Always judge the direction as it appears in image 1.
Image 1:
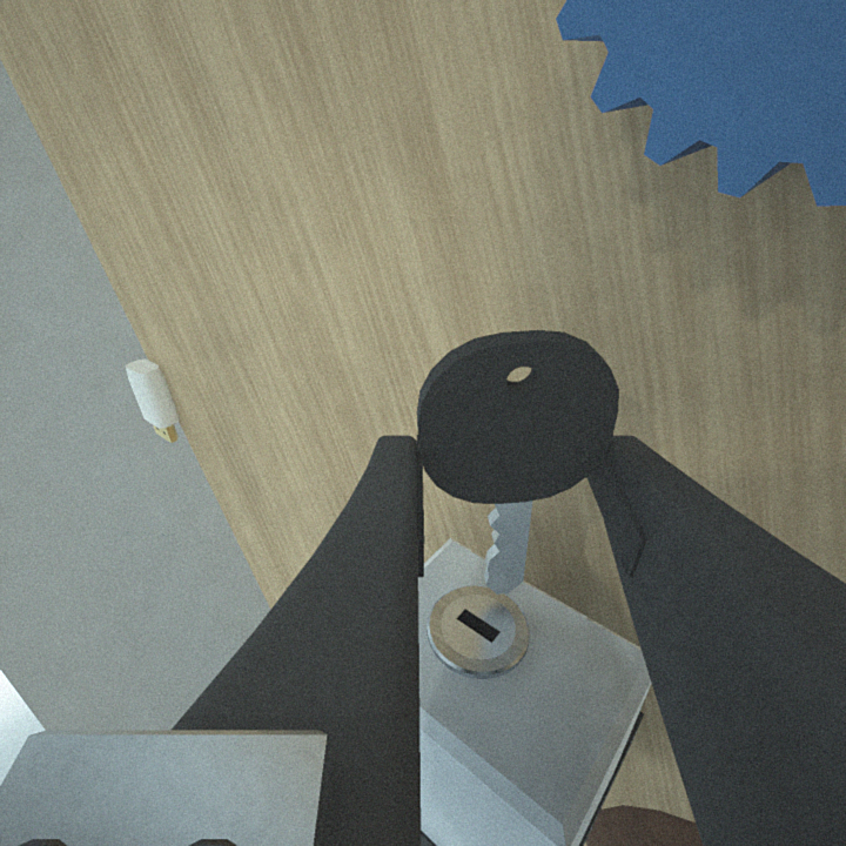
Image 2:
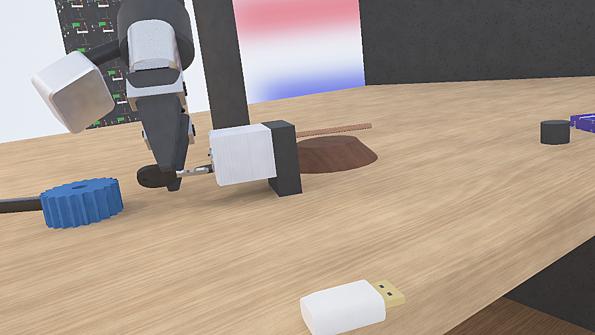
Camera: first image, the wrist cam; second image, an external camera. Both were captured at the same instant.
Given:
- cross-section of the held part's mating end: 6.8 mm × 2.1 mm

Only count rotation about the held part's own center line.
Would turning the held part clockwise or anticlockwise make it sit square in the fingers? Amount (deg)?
Clockwise, 3°
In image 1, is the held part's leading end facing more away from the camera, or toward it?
Away
